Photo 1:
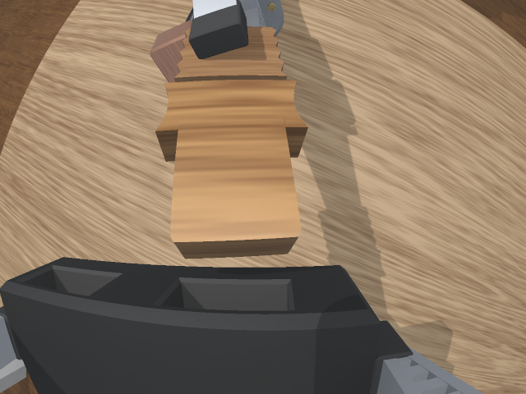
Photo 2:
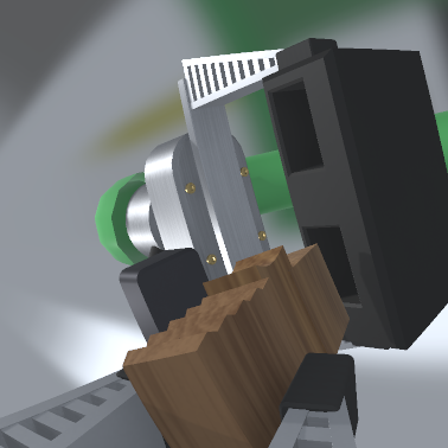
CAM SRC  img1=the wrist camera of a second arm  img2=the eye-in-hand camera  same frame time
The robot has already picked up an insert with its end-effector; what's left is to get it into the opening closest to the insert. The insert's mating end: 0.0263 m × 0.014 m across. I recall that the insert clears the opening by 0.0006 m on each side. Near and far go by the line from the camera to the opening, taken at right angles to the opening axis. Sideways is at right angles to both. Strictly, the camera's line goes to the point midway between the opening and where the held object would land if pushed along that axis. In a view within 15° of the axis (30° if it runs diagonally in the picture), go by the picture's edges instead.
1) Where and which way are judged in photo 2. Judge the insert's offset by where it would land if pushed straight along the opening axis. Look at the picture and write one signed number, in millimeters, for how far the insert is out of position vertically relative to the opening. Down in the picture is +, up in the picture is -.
+2.5 mm
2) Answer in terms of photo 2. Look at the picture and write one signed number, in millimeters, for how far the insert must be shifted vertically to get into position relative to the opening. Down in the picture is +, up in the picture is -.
-2.5 mm
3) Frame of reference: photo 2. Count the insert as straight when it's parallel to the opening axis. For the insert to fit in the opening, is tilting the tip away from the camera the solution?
No
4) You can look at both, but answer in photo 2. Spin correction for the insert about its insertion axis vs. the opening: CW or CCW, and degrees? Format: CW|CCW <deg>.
CW 9.8
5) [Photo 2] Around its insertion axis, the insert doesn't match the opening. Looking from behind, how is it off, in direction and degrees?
Counter-clockwise by 9.8°
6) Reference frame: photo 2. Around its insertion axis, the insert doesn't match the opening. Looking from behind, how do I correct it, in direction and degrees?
Clockwise by 9.8°
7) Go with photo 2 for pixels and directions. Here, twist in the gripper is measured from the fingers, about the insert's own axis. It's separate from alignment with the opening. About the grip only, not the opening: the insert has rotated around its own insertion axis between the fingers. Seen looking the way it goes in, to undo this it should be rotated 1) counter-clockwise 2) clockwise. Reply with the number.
2
